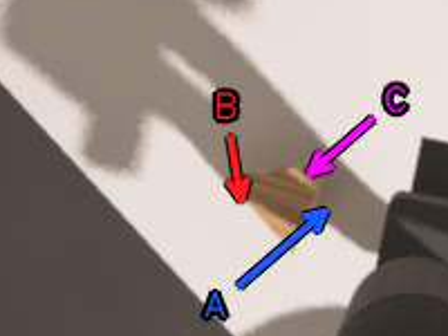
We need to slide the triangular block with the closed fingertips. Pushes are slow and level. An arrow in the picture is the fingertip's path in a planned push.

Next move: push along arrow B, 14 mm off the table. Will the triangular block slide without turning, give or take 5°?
No
